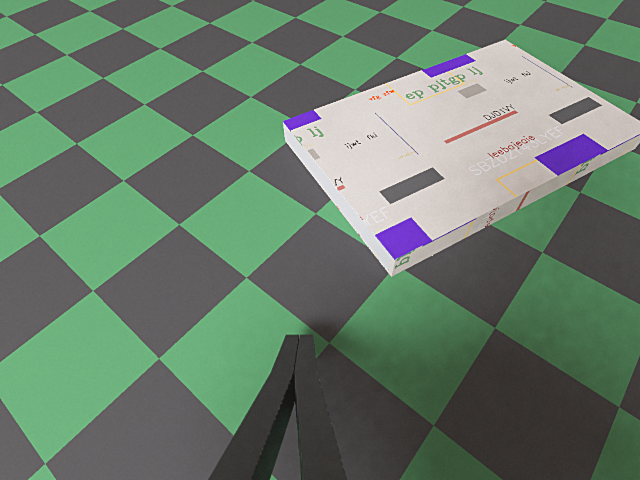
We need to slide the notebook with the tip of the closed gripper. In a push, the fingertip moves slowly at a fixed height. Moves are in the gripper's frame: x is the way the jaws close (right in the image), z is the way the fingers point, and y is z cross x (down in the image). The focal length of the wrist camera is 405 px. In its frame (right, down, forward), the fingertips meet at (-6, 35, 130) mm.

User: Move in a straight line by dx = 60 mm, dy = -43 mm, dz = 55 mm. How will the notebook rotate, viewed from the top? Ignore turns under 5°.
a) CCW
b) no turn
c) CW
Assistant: a
